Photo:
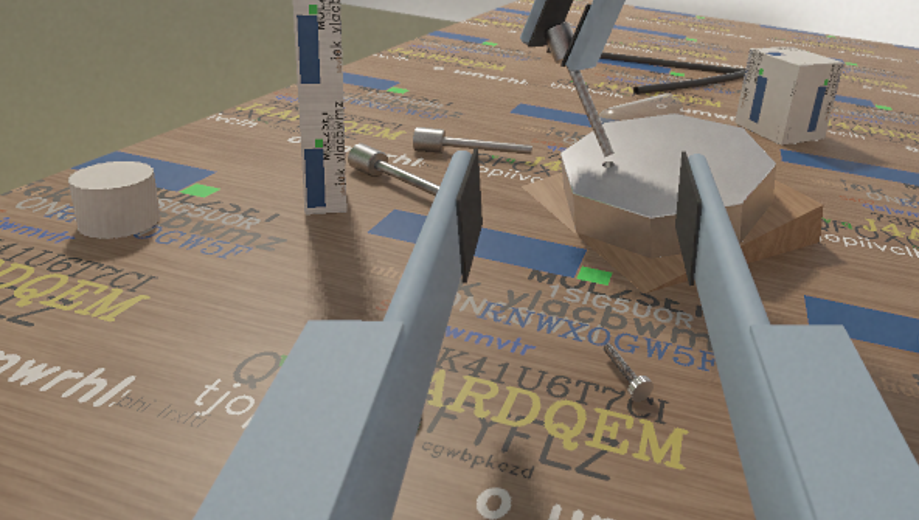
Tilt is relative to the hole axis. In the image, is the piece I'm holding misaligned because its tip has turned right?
Yes

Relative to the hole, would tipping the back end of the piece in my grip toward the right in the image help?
Yes

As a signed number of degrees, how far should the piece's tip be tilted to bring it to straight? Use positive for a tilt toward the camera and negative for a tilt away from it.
-26°
